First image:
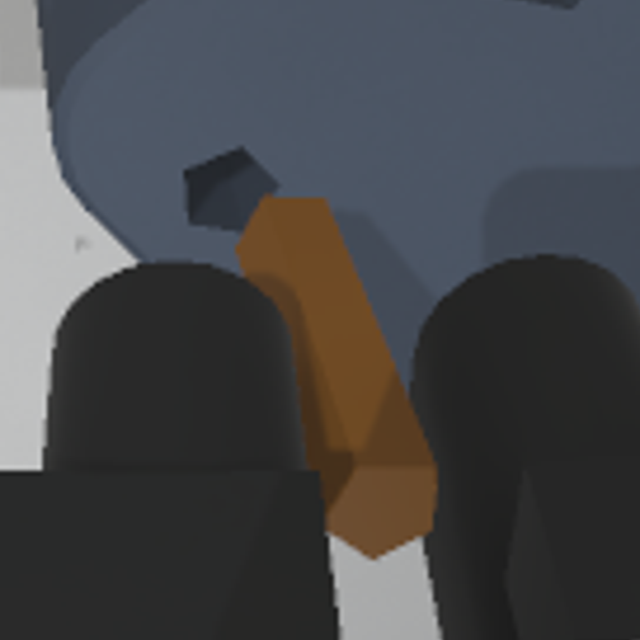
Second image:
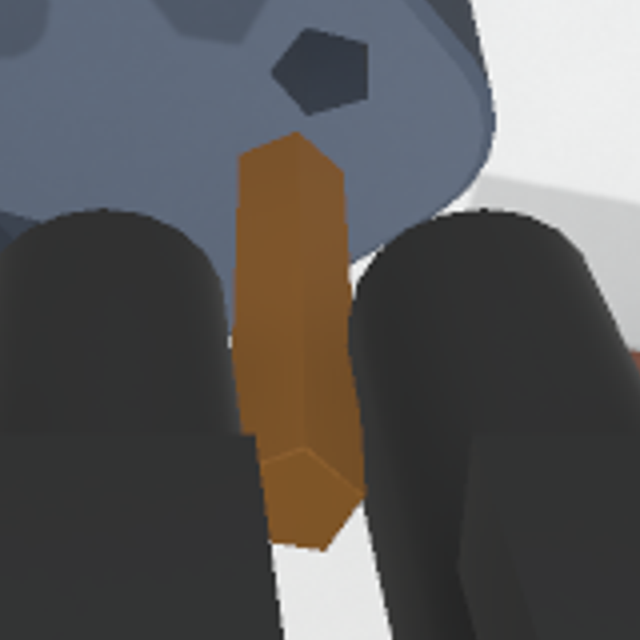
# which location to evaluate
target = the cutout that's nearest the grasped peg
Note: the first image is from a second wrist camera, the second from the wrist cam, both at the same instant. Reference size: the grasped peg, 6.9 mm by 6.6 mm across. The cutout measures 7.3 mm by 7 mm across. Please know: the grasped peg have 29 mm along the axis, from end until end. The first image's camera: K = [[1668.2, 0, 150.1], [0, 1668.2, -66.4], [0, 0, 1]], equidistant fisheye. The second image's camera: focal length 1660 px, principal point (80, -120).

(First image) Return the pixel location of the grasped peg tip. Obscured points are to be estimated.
(287, 234)
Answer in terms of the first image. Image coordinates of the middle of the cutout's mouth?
(228, 192)
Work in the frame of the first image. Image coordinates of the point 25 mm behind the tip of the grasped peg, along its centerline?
(368, 461)
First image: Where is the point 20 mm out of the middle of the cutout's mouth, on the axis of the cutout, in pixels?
(275, 343)
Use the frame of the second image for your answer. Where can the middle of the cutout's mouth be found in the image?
(323, 71)
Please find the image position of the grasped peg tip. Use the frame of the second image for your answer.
(288, 176)
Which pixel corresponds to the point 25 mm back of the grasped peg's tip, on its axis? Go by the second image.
(292, 442)
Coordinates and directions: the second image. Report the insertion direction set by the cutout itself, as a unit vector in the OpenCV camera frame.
[0.11, -0.40, 0.91]
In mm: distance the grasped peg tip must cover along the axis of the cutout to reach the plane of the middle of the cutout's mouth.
10.3 mm
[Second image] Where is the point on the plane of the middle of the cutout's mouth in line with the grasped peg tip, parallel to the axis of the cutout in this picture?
(286, 96)
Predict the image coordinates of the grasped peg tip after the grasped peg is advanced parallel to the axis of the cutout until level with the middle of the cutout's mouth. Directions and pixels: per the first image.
(262, 164)
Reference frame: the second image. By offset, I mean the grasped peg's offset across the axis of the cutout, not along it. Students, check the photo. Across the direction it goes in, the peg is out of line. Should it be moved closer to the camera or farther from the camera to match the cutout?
Closer
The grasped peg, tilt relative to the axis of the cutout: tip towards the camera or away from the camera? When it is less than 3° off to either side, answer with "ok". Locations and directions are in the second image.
ok
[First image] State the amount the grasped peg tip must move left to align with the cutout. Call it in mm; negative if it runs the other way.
3.0
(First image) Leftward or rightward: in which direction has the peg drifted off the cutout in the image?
Rightward
